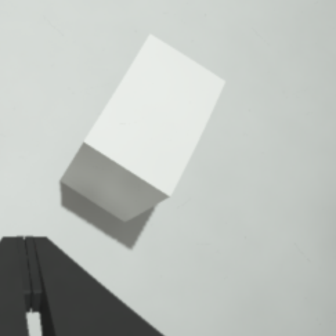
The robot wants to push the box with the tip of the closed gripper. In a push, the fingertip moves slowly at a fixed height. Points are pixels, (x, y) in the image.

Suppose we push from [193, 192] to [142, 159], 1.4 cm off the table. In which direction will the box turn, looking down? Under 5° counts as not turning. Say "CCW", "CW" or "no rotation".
no rotation

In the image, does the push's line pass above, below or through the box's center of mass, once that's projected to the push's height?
Through it

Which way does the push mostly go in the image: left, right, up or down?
left
